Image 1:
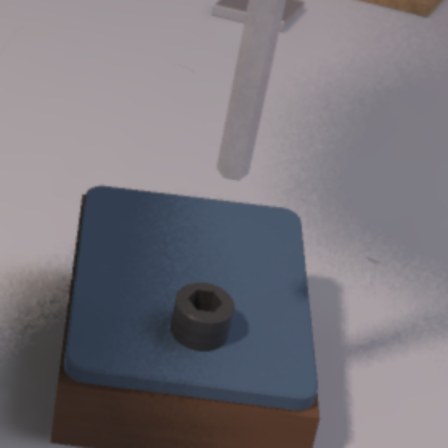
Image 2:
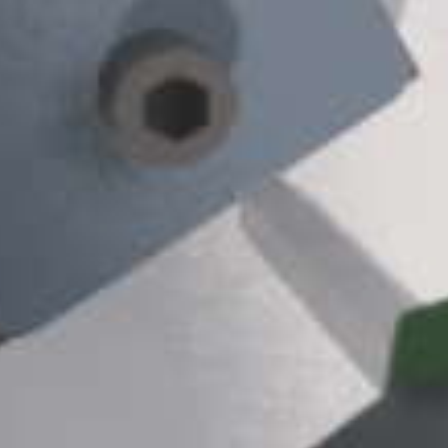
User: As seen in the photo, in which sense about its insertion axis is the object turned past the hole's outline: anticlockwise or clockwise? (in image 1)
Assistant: clockwise

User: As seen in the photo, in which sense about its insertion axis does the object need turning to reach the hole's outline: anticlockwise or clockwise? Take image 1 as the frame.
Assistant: anticlockwise
